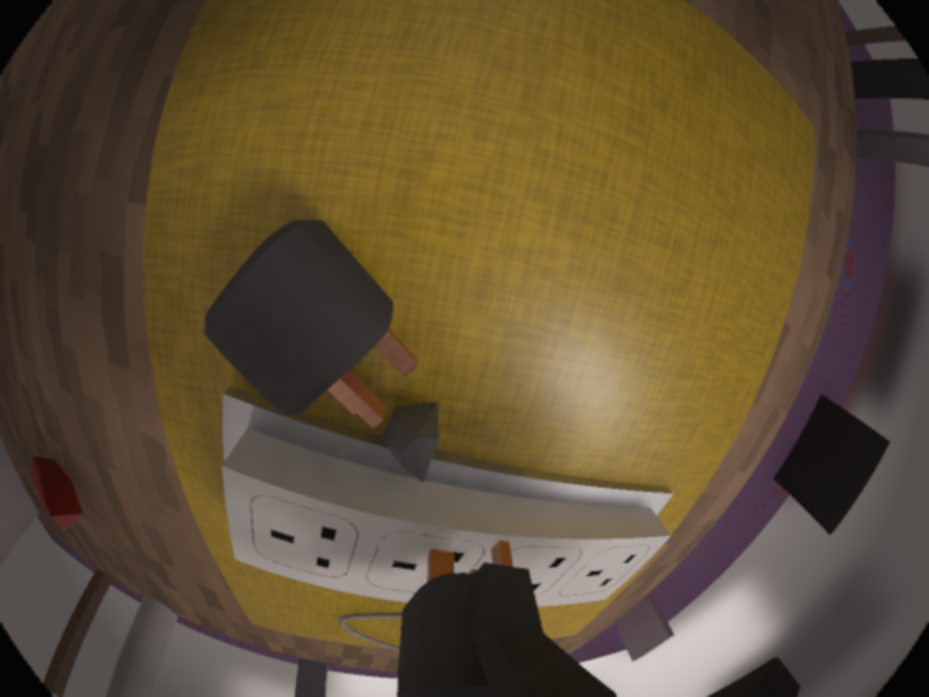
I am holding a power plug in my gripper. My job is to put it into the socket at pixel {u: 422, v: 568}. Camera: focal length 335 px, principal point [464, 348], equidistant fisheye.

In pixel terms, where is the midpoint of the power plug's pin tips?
[461, 555]
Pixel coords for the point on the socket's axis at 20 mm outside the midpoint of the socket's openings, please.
[425, 611]
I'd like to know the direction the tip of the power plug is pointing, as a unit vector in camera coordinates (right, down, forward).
[-0.04, -0.41, 0.91]
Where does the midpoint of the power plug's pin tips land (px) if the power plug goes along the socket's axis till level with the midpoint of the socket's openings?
[459, 541]
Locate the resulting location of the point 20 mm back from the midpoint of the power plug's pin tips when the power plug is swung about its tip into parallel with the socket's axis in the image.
[469, 604]
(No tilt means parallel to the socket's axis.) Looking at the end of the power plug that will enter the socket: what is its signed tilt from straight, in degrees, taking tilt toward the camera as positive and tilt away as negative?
3°
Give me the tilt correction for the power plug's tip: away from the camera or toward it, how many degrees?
Away from the camera, 3°
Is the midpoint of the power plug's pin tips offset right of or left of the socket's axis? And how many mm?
right, 14.7 mm
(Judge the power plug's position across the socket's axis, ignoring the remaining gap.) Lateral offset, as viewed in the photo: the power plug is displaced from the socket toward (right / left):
Right
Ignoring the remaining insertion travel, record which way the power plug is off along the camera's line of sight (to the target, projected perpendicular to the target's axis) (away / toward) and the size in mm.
Toward, 17.6 mm
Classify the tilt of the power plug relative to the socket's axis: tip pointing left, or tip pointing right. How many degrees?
right, 5 degrees
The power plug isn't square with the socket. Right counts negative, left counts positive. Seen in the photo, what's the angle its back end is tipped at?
5°
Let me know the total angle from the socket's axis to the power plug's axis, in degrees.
6 degrees
